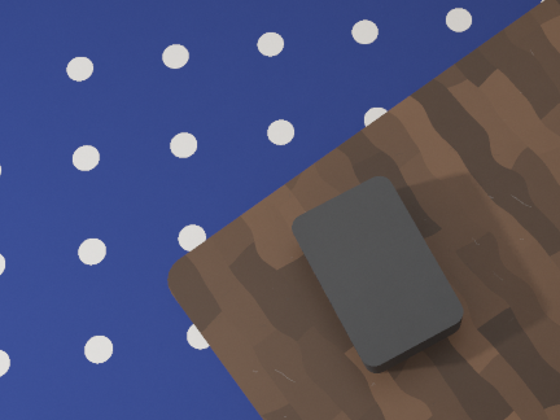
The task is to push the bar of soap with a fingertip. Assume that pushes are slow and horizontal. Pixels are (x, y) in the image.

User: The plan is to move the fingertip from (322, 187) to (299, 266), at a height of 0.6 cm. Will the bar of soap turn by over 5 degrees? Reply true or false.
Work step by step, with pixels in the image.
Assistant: In the image, it goes mostly down.
The center of mass is at (378, 275).
The push's line passes left of the center of mass.
Pushing down, left of the center of mass, turns it counterclockwise.
Answer: true
